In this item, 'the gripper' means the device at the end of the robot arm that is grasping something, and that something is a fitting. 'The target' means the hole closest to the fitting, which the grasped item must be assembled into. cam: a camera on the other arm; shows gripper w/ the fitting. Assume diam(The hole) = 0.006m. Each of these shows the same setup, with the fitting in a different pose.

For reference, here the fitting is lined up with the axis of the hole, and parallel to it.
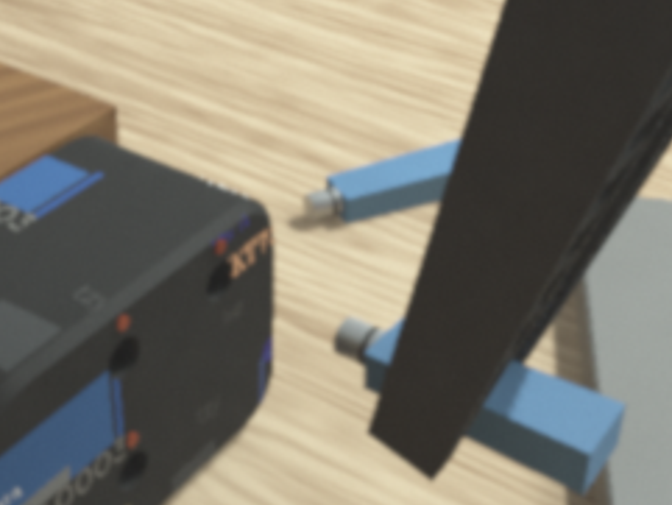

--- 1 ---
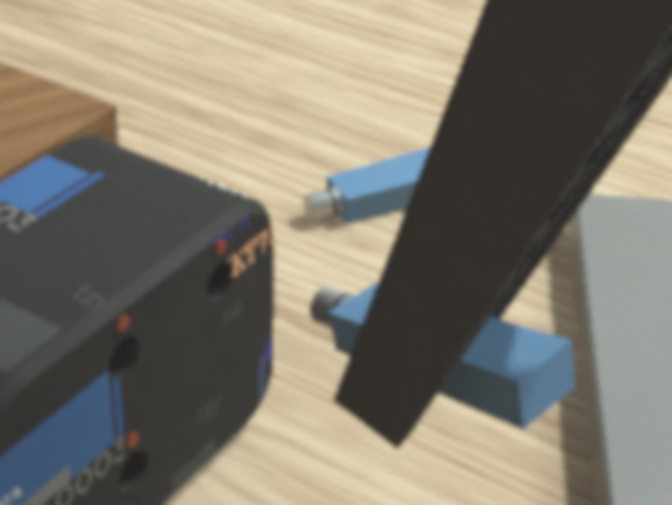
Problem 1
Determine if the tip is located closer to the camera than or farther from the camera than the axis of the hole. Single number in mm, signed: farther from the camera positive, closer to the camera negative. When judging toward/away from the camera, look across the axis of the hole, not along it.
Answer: 3.1
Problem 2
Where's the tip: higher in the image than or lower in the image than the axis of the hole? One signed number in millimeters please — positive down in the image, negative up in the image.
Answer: -2.6
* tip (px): [323, 304]
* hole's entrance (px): [220, 280]
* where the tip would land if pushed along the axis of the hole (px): [237, 267]
